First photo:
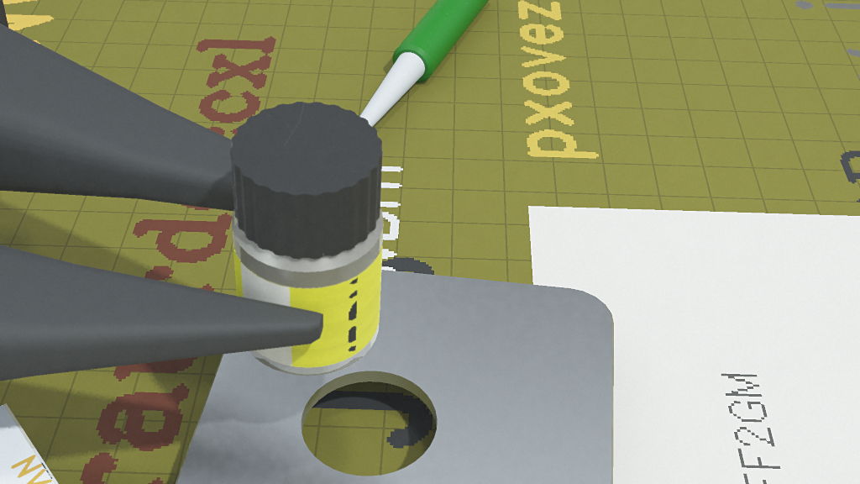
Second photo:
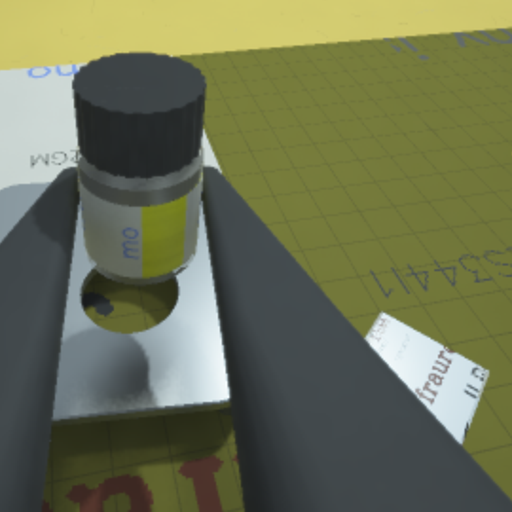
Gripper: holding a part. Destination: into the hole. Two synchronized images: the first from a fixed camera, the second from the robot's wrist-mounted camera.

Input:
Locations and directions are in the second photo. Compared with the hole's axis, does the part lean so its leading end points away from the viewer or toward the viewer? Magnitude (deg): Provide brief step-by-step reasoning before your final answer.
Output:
If it were straight, the part would be seen about 42° from end-on
It's seen about 45° from end-on
Its tail end leans 45 - 42 = 3° away from the viewer, so its leading end points toward the viewer
So: Toward, 3 degrees

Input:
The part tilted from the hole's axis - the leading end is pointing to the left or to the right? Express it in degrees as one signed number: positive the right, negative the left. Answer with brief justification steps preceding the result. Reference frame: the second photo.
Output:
Leading end at (141, 249)
30 mm back along its center line: (140, 125)
If it were straight, that would be at (135, 130)
The difference has a component of 4.8 px to the right
At about 5.84 px/mm, that's 4.8 / 5.84 = 0.8 mm
Its tail end leans asin(0.8 / 30) = 2° that way, so its leading end points to the left
So: -2

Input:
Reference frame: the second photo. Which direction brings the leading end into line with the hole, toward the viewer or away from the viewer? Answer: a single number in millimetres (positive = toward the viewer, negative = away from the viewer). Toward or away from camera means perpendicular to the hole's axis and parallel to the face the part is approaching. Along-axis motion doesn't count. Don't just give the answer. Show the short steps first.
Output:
The second photo: leading end at (141, 249), hole at (129, 290)
The first photo: leading end at (309, 331), hole at (369, 421)
Let g be the gap along the axis, d the offset away from the second photo's camera, and s the offset to the right in the second photo
s ≈ 3.2 mm
In the second photo it looks 8.1 mm out along the axis: 0.61 g + 0.79 d - 0.02 s = 8.1
In the first photo it looks -9.5 mm across the axis (right is positive): 0.98 d - 0.18 s = -9.5
Solving: g = 25.2 mm, d = -9.1 mm
So: -9.1

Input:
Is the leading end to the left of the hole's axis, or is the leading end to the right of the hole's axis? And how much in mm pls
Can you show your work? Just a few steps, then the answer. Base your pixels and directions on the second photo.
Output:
Leading end at (141, 249), hole at (129, 290)
Gap along the axis ≈ 25.1 mm
Pushed straight in, it lands at (144, 320)
Its miss has a component of 13.0 px to the right
Scale that way ≈ 4.11 px/mm
Offset = 13.0 / 4.11 = 3.2 mm
So: Right, 3.2 mm

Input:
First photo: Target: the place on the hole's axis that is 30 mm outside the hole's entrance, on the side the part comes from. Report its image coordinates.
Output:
(366, 301)

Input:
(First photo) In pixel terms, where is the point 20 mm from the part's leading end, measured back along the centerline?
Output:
(308, 242)

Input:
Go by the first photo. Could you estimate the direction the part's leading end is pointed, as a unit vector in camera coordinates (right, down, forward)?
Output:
[-0.06, 0.73, 0.68]

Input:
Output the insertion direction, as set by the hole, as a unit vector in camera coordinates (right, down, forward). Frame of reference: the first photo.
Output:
[-0.02, 0.76, 0.65]

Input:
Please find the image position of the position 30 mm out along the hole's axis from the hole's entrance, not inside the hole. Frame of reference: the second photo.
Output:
(123, 203)

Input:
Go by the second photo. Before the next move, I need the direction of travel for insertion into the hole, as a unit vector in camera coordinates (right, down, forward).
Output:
[-0.02, 0.76, 0.65]

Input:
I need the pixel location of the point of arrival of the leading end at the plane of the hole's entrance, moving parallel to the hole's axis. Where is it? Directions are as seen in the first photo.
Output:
(316, 429)

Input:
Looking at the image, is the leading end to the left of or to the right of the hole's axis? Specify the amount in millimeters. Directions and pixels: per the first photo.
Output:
Left, 9.5 mm

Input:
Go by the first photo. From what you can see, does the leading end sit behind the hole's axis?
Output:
No
